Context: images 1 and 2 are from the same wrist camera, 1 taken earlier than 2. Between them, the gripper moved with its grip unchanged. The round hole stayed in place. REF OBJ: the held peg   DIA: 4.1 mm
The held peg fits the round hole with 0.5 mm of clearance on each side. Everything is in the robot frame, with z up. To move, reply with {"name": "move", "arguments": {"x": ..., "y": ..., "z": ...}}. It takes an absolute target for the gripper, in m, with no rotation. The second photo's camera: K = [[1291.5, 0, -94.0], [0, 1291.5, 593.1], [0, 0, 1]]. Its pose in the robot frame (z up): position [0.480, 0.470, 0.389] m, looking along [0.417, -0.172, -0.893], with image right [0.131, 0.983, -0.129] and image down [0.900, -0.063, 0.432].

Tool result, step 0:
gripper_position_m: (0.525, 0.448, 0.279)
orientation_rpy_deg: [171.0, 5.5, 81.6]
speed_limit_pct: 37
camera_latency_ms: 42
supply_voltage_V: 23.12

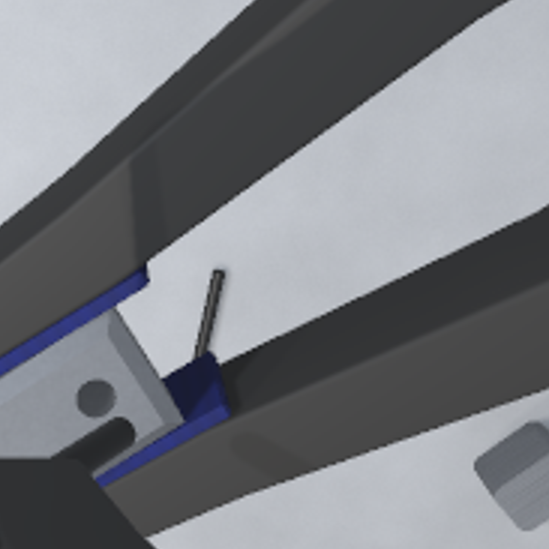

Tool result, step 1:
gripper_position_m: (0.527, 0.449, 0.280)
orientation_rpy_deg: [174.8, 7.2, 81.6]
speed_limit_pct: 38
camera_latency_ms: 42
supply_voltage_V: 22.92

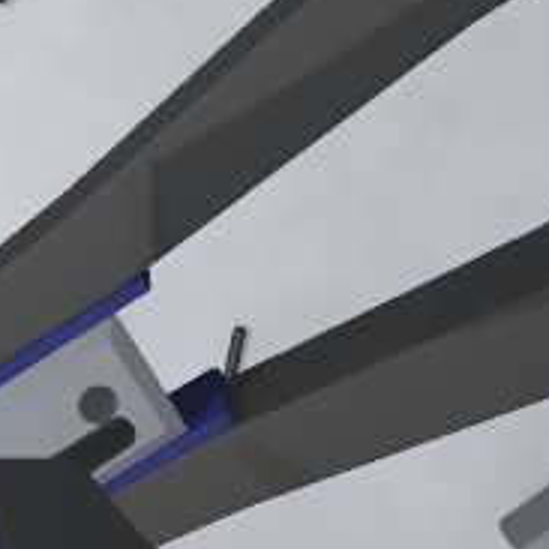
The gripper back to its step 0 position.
{"name": "move", "arguments": {"x": 0.525, "y": 0.448, "z": 0.279}}
